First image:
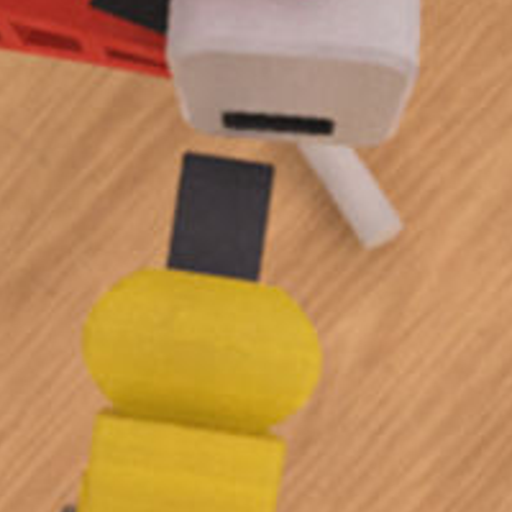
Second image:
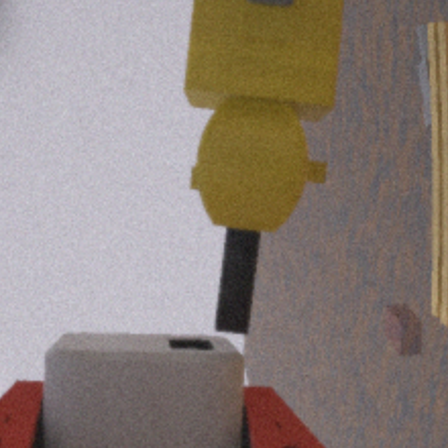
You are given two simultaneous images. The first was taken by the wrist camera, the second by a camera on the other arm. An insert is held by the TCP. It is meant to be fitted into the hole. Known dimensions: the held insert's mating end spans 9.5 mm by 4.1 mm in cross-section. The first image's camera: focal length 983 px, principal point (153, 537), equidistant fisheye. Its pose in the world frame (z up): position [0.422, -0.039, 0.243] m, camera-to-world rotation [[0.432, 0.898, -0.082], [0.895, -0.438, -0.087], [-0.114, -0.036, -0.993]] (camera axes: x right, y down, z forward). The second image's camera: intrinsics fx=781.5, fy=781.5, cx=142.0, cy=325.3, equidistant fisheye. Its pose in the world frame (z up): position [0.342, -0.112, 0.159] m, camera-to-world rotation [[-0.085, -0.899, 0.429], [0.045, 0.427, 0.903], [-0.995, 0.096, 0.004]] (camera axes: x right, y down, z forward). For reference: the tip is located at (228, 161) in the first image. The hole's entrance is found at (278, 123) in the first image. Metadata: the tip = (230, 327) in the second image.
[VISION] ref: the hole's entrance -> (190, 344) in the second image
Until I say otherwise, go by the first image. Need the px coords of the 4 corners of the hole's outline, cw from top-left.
(226, 112), (330, 120), (327, 134), (228, 127)
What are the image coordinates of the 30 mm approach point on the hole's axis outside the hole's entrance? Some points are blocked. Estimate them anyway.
(256, 422)
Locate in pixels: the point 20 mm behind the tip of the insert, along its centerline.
(201, 349)
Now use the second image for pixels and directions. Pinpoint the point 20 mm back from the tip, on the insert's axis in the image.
(250, 167)
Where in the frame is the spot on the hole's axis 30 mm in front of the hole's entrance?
(196, 116)
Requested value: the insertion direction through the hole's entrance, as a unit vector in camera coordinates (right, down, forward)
[-0.02, 0.99, 0.10]
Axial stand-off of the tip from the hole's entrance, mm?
2.9 mm
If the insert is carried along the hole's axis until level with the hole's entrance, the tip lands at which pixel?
(230, 349)
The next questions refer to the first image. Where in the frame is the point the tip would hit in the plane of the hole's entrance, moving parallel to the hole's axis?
(230, 135)
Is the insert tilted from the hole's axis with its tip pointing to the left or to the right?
Right
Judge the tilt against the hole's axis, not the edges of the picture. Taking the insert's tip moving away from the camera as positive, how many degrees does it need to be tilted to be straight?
5°
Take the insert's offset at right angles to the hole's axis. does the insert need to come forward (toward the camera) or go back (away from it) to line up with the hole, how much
forward, 4.9 mm
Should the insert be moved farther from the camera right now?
No
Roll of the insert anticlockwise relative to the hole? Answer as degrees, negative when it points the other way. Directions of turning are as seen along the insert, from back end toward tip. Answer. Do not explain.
-6
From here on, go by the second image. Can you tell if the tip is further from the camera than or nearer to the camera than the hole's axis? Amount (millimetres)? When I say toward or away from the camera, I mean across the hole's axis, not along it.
4.4 mm nearer
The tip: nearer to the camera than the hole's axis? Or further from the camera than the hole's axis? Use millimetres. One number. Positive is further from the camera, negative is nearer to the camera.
-4.4
